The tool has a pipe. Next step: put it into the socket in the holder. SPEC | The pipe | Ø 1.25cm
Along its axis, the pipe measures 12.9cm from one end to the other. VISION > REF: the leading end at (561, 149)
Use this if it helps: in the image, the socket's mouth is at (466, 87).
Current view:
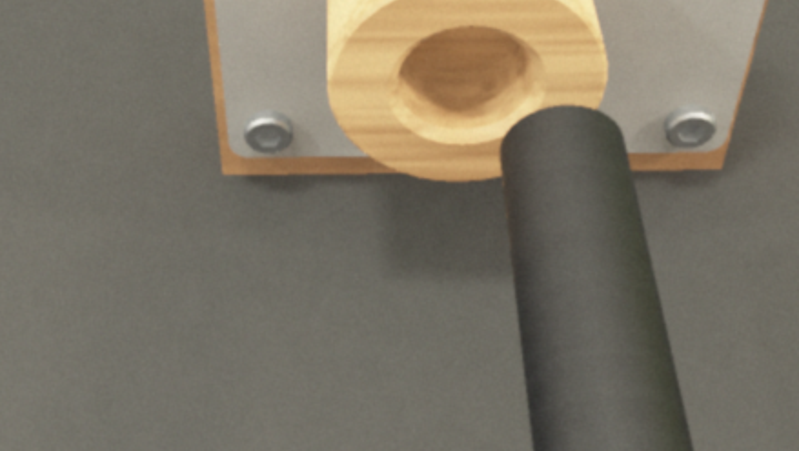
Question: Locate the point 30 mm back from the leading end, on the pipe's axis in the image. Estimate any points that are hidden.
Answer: (604, 405)
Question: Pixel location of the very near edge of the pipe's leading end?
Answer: (555, 105)
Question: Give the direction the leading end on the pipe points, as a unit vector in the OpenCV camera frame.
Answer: [0.04, -0.67, 0.74]
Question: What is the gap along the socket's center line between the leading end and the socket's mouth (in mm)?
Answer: 9 mm
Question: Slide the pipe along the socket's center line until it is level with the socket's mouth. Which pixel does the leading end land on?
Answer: (549, 88)
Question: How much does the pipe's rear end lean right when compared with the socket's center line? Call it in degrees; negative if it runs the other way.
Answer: -1
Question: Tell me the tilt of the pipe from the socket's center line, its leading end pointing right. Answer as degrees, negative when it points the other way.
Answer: 1
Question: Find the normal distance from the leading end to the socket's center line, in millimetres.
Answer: 9 mm
